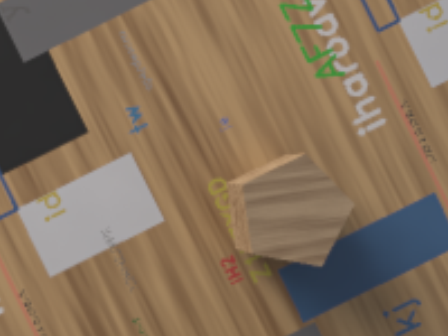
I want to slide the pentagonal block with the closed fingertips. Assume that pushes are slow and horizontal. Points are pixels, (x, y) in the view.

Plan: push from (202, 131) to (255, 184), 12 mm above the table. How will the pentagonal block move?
It slides along with almost no turn.
